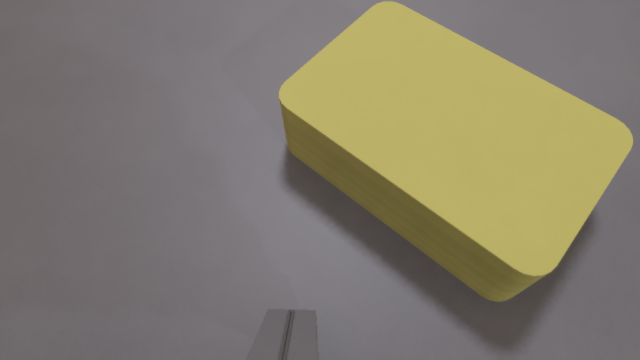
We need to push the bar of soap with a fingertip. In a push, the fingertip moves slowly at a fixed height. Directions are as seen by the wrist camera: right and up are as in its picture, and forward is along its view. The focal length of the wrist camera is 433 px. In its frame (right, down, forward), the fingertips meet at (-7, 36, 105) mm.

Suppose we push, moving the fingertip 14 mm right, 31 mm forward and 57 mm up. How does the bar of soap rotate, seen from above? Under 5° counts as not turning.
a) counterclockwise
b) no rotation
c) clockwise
c
